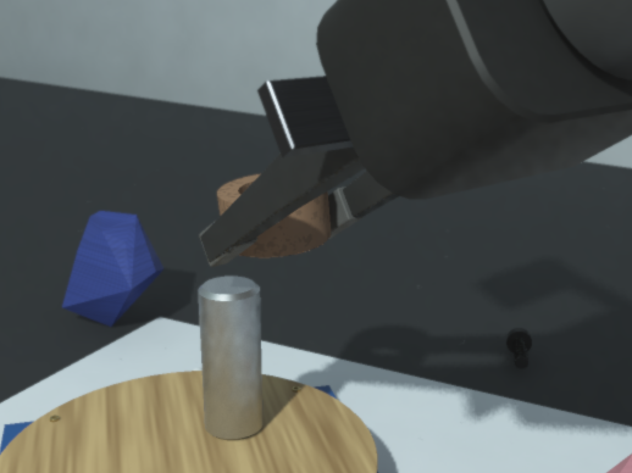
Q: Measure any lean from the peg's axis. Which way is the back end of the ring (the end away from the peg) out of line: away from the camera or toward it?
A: Toward it
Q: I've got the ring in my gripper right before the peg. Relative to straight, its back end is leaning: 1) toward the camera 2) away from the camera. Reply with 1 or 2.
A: 1
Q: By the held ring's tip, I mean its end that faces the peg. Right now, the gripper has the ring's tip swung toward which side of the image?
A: Right
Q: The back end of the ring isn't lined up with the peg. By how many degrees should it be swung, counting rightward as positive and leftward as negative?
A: +5.3°
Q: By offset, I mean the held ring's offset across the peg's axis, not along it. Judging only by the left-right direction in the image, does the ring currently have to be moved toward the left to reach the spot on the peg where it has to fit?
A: Yes
